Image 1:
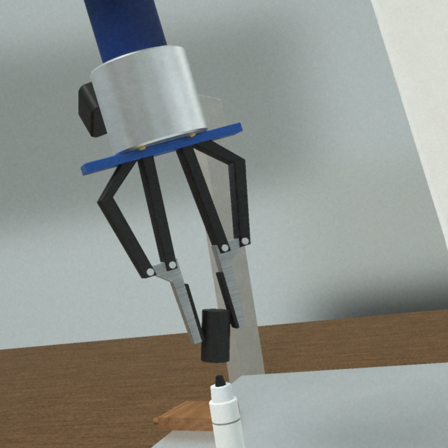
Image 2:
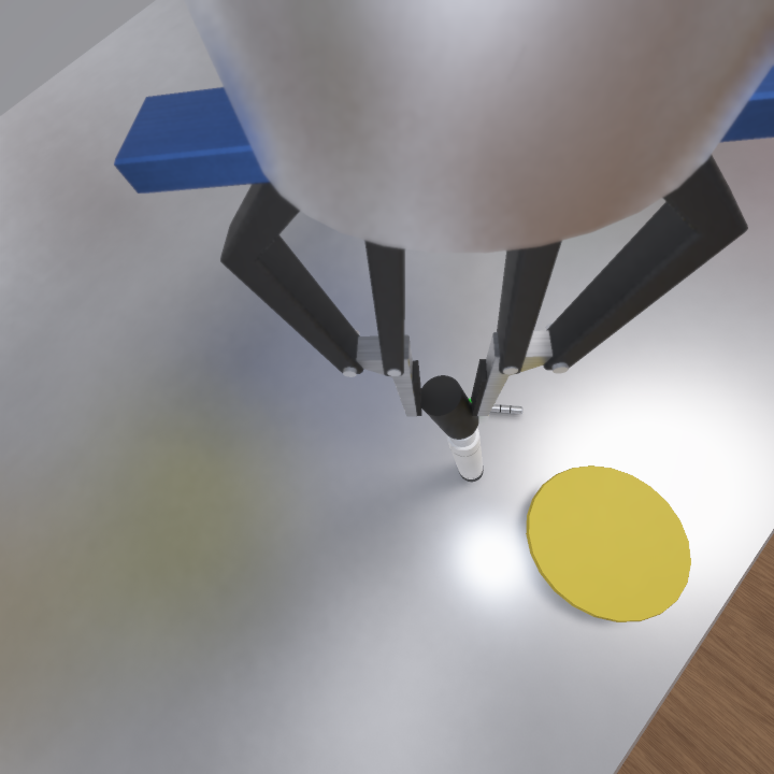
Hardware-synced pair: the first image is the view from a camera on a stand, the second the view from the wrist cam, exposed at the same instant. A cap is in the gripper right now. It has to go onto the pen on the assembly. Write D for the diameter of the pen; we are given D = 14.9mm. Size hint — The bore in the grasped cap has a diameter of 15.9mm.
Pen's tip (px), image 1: (219, 375)
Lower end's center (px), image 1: (215, 360)
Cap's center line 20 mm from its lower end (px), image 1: (215, 330)
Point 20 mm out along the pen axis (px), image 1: (214, 345)
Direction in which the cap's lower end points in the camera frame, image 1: [-0.03, 1.00, -0.02]
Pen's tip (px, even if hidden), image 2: (460, 425)
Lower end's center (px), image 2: (460, 421)
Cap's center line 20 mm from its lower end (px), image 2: (448, 406)
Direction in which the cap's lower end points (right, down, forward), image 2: [0.42, 0.42, 0.80]
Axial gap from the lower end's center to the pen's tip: 10.1 mm
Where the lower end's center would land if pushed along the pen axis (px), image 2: (461, 427)
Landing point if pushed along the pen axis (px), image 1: (217, 375)
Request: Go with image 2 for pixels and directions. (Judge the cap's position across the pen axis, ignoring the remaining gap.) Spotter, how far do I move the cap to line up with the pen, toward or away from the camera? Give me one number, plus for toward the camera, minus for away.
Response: -1.6 mm
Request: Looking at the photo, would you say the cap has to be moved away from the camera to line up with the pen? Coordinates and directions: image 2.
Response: Yes
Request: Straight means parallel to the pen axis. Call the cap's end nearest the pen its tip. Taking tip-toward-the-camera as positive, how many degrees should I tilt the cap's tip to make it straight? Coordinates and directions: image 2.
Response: -3 degrees
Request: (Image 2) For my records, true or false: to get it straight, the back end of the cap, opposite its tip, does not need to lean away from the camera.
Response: True
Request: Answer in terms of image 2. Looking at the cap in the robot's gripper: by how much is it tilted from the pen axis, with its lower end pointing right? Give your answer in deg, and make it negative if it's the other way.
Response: 10
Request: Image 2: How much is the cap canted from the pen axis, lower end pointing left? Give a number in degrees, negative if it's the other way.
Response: -10
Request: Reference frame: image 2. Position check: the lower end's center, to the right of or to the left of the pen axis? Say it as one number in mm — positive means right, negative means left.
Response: 0.3
